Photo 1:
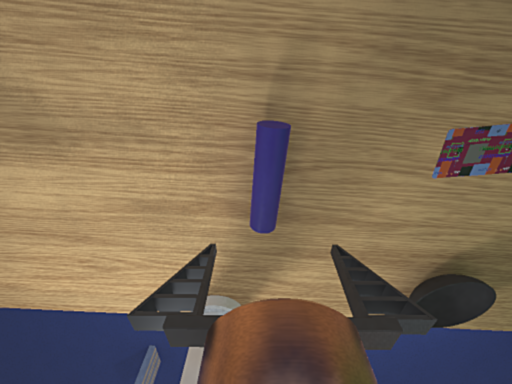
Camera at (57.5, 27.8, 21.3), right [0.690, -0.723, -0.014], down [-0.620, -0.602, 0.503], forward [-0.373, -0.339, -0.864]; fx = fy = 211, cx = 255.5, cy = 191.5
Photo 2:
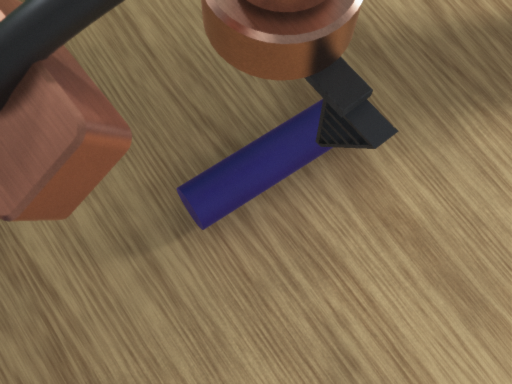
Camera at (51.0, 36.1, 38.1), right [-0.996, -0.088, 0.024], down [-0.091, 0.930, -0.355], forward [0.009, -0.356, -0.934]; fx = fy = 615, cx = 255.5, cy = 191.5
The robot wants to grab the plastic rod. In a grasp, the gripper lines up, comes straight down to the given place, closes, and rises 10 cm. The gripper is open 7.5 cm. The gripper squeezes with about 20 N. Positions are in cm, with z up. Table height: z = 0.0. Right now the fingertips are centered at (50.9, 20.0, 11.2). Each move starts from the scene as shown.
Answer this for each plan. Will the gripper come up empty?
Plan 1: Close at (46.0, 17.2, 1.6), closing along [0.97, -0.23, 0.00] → Yes.
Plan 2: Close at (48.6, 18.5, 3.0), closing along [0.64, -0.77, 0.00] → Yes.
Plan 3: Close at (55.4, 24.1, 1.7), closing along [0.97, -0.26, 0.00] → Yes.
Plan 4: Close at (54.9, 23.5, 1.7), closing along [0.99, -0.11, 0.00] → Yes.
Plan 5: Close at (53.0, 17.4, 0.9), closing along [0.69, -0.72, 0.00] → Yes.
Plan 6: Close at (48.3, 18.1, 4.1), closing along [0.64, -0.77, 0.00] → Yes.
